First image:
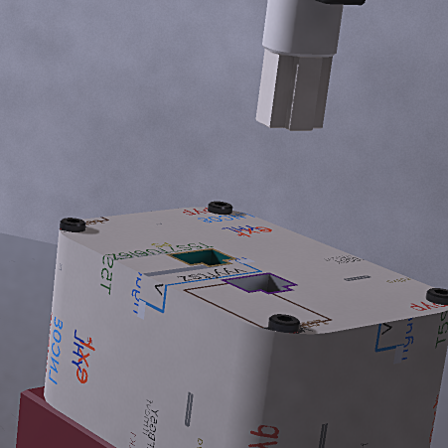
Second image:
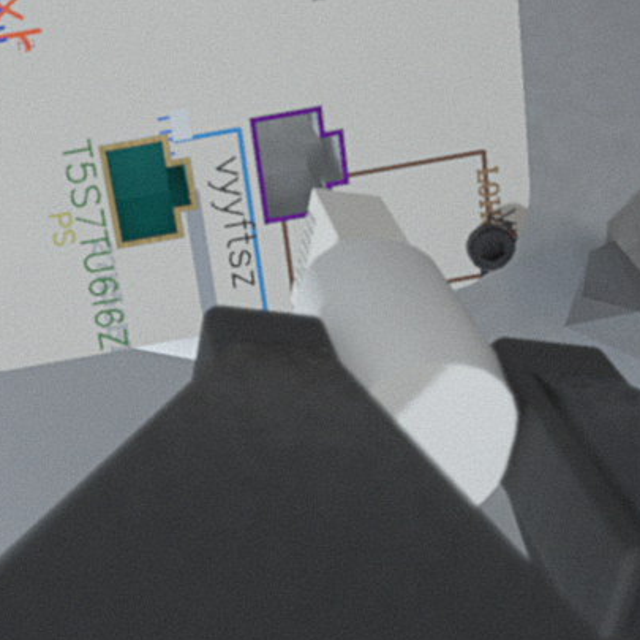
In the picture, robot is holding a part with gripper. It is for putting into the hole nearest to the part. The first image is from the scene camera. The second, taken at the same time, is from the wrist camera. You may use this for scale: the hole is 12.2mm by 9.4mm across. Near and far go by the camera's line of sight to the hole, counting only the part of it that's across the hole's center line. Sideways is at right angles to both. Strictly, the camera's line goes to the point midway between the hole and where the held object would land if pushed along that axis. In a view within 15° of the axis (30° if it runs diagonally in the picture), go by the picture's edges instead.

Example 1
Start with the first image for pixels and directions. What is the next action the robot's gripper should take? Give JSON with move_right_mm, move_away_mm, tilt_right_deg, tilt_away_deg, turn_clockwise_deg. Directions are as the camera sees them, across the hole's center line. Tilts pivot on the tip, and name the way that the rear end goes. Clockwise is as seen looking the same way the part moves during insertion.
{"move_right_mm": -1.6, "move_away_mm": -2.7, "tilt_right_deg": 0, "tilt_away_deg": 0, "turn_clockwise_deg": -18}
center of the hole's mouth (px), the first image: (259, 282)
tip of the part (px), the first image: (288, 124)
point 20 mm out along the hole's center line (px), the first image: (271, 189)
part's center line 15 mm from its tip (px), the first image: (298, 51)
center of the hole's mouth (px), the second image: (292, 166)
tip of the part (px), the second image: (334, 247)
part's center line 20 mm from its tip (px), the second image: (378, 337)
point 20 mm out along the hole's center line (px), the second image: (322, 226)
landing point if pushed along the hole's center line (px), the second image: (283, 143)
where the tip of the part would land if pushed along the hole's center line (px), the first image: (267, 279)
